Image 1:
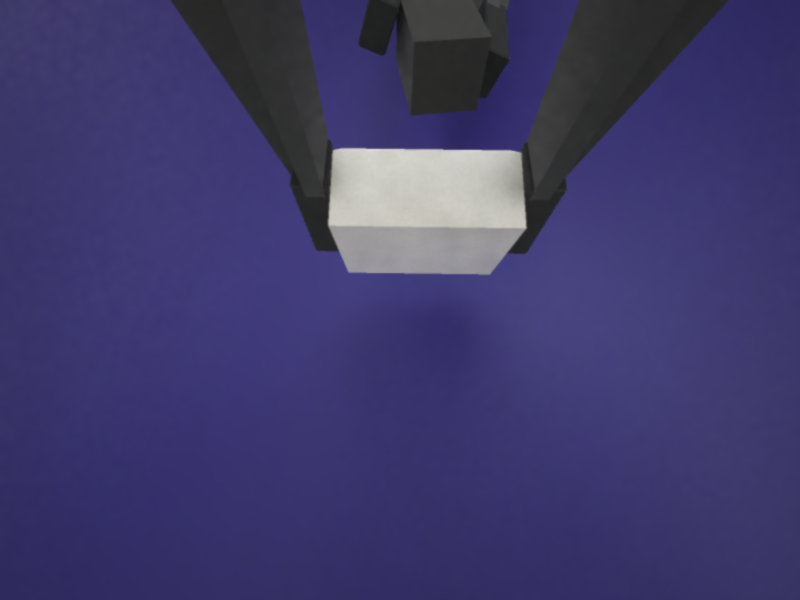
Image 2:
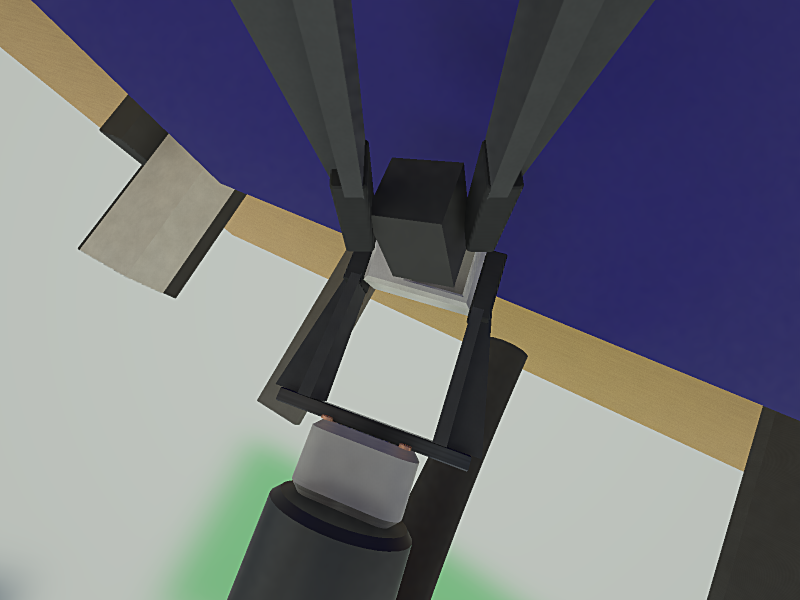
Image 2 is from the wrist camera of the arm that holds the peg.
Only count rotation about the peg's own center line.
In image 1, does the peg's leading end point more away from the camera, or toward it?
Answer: toward
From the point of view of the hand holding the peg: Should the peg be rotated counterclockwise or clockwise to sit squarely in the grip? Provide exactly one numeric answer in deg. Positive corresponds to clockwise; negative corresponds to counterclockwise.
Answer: -19.4
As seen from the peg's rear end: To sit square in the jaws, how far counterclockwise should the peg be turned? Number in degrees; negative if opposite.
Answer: 19.4
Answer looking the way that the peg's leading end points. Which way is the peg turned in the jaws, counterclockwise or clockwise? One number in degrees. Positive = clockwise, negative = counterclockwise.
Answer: 19.4
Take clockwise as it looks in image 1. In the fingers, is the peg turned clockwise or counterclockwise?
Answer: counterclockwise
